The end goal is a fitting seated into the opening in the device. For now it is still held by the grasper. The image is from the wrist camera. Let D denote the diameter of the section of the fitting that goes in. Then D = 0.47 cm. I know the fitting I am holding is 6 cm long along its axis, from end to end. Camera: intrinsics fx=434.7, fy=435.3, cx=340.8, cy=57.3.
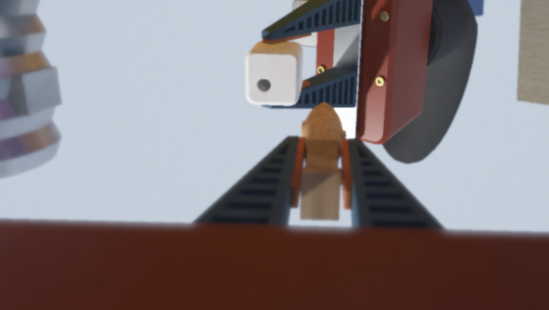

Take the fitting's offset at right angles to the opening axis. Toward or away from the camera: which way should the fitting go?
Toward the camera
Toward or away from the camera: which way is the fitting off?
Away from the camera
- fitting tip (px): (324, 108)
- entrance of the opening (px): (264, 85)
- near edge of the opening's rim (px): (265, 78)
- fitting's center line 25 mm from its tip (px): (322, 136)
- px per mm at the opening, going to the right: 2.7
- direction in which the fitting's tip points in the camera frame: [-0.02, -0.22, 0.97]
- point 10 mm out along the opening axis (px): (259, 93)
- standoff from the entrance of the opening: 6 mm
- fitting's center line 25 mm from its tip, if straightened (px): (322, 136)
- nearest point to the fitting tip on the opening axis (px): (261, 89)
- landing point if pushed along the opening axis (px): (324, 103)
